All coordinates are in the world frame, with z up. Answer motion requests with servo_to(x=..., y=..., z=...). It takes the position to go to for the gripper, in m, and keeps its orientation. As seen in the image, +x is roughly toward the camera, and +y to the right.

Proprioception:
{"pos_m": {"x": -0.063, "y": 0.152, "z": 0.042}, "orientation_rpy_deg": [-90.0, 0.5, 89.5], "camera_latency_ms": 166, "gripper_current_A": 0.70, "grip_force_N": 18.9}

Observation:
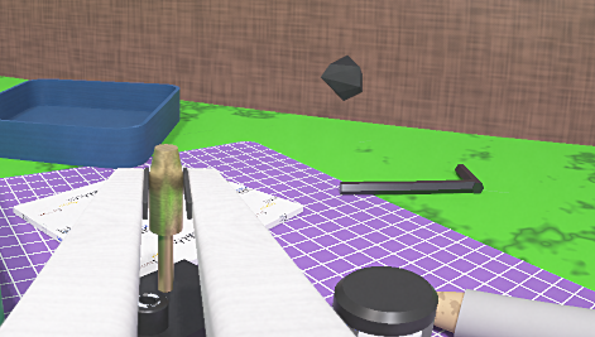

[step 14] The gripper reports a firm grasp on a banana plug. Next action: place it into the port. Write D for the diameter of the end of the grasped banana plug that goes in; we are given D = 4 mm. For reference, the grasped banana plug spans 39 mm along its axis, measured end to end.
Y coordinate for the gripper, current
0.152 m

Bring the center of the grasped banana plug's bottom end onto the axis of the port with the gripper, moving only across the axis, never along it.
servo_to(x=-0.060, y=0.147, z=0.042)

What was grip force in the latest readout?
18.9 N
